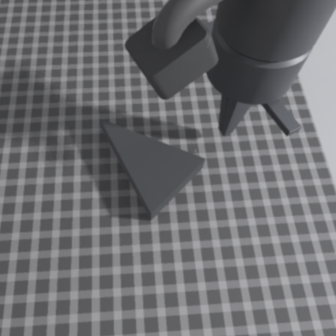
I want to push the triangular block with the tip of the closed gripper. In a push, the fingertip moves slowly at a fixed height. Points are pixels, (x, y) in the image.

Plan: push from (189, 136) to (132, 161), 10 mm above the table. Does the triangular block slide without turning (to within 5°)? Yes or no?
No
